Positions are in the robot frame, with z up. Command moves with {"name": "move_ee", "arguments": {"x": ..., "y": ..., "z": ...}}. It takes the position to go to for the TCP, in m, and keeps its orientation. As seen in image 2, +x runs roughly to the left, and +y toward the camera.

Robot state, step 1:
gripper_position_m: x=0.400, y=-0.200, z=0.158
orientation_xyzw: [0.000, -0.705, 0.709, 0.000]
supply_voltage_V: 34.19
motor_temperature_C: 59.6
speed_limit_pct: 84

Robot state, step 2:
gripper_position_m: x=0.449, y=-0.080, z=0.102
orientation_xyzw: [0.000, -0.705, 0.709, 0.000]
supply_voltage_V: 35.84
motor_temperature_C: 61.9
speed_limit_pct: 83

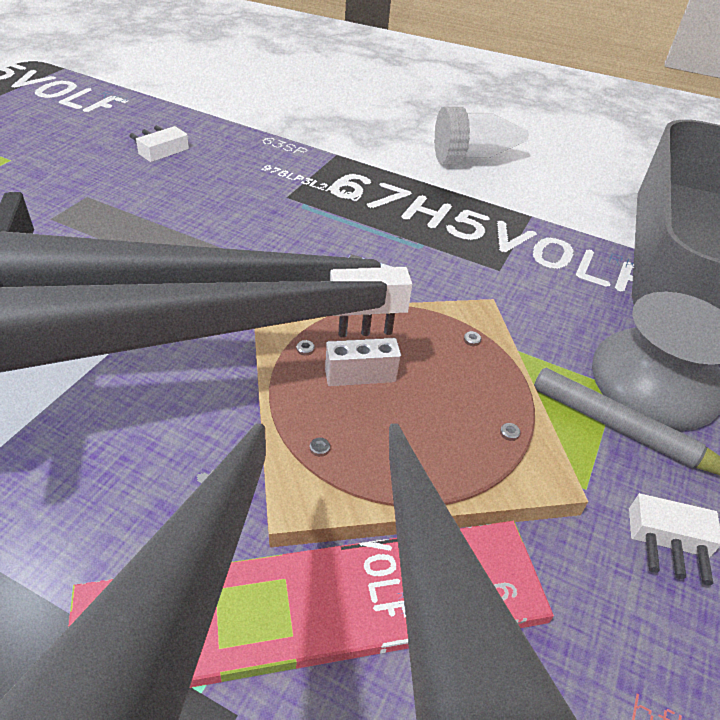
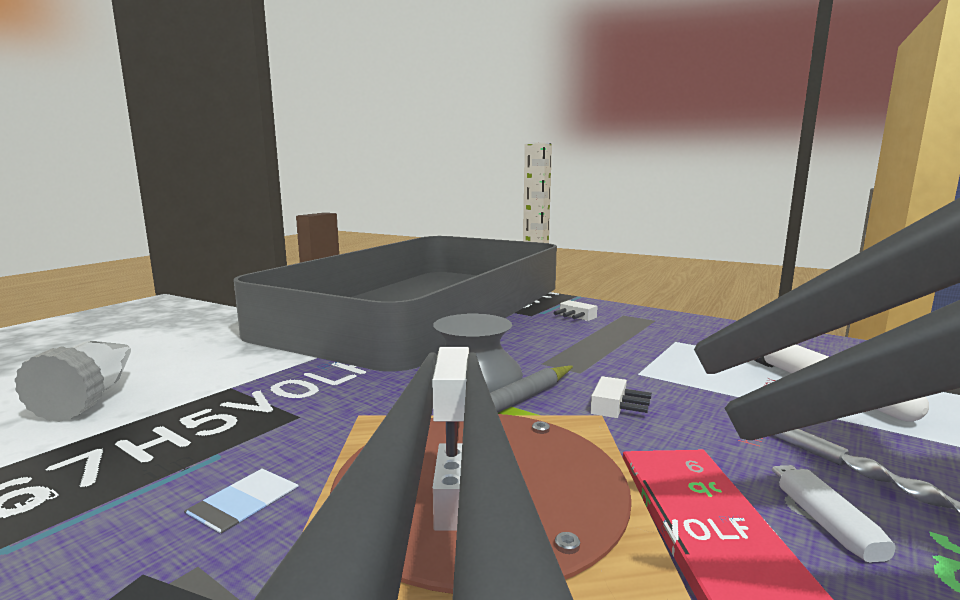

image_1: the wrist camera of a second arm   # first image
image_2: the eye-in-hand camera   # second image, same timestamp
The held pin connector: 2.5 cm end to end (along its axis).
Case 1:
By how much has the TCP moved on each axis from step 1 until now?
x=0.049, y=0.120, z=-0.056

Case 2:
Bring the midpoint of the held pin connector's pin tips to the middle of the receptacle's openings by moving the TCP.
{"name": "move_ee", "arguments": {"x": 0.450, "y": -0.080, "z": 0.094}}

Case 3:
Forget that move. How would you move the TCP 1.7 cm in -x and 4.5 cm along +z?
{"name": "move_ee", "arguments": {"x": 0.432, "y": -0.080, "z": 0.147}}
